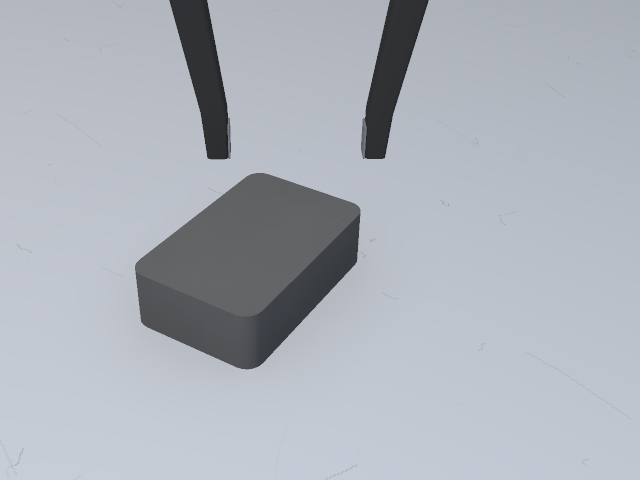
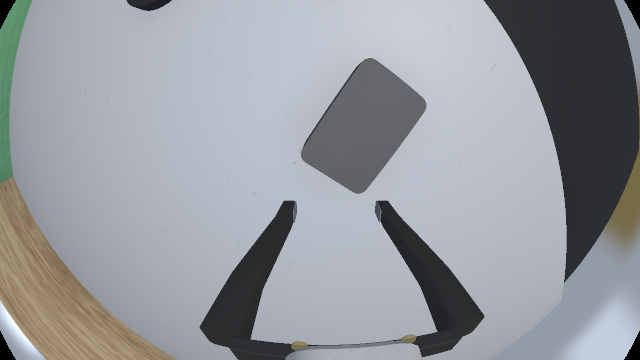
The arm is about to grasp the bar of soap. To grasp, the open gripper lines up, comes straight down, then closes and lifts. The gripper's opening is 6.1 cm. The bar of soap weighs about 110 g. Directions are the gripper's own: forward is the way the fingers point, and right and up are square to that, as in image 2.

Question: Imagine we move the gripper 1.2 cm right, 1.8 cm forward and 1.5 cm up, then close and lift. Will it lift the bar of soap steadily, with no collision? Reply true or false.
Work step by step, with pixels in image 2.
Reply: Open fingertips: (312, 179) and (385, 179)
Their height above the table: 1.4 cm
Way in: clear.
The fingers overlap it by 1.2 cm from their tips.
They meet a corner or a slope.
That's too steep for friction to hold.
Answer: false

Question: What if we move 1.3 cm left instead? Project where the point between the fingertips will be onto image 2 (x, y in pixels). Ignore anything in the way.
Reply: (320, 206)

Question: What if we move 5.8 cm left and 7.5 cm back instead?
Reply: (229, 273)
